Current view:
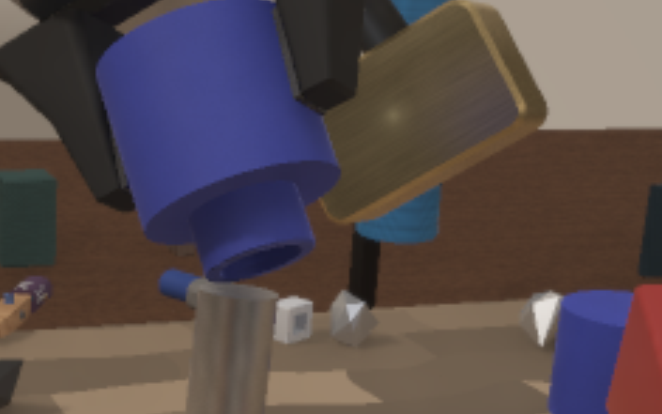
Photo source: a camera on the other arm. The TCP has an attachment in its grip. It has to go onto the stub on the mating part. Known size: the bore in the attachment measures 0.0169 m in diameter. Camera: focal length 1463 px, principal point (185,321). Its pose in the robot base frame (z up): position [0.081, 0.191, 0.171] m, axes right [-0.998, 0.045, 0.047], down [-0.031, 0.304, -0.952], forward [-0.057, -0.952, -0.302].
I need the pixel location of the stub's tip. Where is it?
(238,291)
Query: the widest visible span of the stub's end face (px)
80 px
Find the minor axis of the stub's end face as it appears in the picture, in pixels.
14 px
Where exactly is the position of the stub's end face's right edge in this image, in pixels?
(278,295)
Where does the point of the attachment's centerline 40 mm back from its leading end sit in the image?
(201,76)
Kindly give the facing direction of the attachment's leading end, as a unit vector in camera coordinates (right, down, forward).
[0.29, 0.93, -0.22]
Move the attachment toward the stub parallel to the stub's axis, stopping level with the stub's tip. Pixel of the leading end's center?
(257,294)
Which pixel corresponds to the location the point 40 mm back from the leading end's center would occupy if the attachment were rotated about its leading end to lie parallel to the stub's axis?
(285,52)
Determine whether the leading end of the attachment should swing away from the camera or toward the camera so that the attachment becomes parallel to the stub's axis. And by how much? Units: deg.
Away, 24.3°
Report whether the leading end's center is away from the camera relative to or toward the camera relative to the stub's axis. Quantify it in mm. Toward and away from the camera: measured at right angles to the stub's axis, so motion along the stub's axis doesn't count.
Can't tell exactly from this view: somewhere between 3.0 mm toward and 10.0 mm away. A closer look or another angle would help.
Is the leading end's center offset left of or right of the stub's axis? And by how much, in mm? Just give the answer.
Right, 3.7 mm
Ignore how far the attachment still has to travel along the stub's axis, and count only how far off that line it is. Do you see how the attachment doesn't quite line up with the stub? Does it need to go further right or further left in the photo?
It needs to go further left.
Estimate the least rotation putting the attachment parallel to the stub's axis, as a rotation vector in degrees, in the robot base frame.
[-25, -21, -4]
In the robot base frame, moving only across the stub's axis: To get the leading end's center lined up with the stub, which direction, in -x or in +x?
+x
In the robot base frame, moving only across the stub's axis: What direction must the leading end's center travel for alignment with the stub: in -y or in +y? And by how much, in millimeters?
Hard to tell from this view: somewhere between 4.0 mm -y and 8.0 mm +y. I'd look again from closer, or from another side.
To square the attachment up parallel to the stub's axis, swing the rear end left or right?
Right
